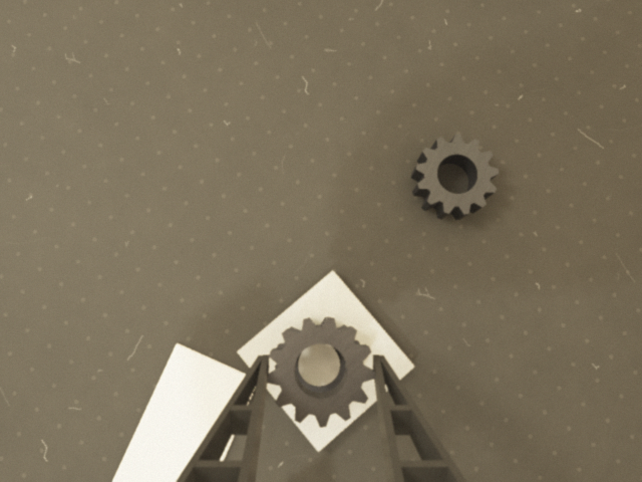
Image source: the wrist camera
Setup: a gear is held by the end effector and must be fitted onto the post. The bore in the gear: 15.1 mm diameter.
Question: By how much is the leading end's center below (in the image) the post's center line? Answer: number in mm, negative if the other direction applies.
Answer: 0
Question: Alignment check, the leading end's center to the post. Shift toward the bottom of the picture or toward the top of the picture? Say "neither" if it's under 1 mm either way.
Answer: neither
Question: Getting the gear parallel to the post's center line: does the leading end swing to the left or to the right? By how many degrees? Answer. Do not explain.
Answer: right, 0.4°
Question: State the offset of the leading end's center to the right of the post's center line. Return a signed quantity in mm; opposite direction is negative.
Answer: 0
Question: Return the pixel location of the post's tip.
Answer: x=319, y=364
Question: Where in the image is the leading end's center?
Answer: x=320, y=367
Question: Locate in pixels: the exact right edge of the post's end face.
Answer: x=339, y=364
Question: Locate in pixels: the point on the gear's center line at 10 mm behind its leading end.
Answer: x=320, y=370
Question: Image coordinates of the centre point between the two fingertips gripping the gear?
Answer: x=321, y=360
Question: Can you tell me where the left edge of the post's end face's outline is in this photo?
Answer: x=298, y=364
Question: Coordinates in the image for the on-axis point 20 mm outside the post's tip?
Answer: x=319, y=370
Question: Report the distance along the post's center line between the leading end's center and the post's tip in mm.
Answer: Can't tell exactly from nearly end-on: about 0 to 18 mm. A side view would help.
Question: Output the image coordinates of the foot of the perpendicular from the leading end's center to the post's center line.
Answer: x=319, y=366
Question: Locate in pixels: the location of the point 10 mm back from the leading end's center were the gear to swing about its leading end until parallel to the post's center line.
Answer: x=320, y=369
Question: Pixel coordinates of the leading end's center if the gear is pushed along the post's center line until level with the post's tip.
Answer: x=320, y=365
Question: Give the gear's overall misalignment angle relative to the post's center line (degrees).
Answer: 0.6°
